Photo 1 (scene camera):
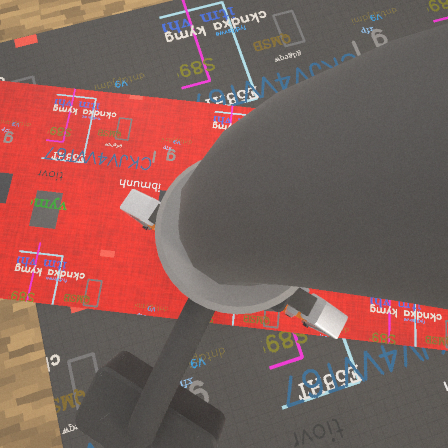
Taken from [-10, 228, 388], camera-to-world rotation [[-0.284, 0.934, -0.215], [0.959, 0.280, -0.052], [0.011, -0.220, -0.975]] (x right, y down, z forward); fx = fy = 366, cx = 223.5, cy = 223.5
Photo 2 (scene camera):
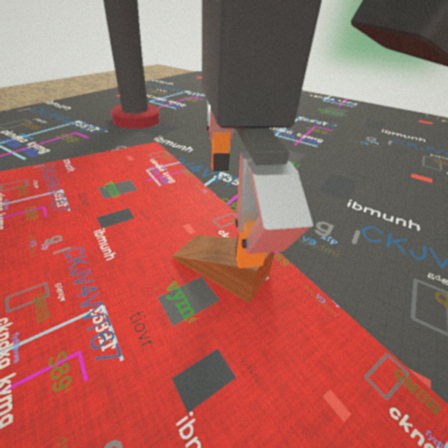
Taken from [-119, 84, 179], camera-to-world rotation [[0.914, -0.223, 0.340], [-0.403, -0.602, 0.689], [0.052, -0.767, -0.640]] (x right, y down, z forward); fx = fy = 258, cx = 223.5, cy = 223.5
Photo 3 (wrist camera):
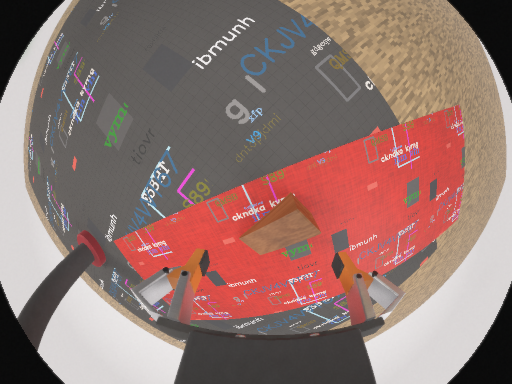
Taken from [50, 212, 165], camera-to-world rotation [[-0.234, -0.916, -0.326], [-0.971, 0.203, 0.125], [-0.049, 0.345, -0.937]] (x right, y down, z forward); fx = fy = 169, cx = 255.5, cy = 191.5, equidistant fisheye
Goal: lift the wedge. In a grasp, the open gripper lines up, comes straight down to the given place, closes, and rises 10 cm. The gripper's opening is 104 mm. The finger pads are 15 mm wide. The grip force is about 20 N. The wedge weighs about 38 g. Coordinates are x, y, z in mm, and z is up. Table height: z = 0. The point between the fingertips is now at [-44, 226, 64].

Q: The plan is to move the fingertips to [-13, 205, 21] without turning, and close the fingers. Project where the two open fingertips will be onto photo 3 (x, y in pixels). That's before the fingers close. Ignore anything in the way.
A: [230, 197] and [337, 200]

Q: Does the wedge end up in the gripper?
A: No.
